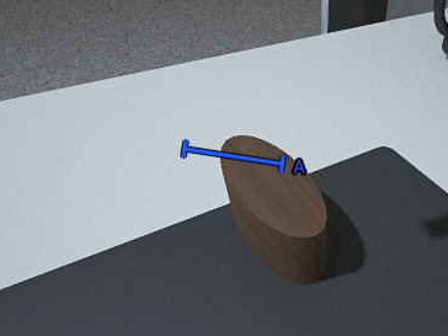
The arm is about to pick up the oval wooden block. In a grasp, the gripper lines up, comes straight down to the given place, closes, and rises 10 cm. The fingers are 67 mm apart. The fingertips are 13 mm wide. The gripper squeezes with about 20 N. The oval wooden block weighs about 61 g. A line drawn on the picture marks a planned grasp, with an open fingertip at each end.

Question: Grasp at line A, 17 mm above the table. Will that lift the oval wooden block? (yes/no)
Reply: no
